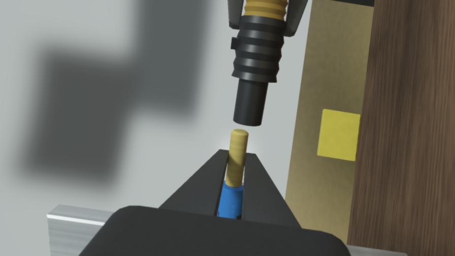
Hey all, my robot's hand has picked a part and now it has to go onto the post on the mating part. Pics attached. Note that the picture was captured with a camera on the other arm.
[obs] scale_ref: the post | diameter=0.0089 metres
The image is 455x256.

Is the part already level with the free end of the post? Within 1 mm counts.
No
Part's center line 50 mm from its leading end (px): (263, 19)
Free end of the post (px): (240, 130)
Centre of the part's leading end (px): (247, 122)
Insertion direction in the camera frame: [-0.11, 0.96, 0.26]
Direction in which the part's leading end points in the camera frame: [-0.14, 0.96, 0.26]
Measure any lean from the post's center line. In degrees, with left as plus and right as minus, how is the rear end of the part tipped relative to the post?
-2°
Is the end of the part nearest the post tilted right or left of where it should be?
left
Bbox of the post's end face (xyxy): [233, 128, 246, 132]
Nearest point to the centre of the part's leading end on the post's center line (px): (241, 123)
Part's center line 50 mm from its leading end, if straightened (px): (260, 19)
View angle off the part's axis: 76 deg
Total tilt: 2 deg
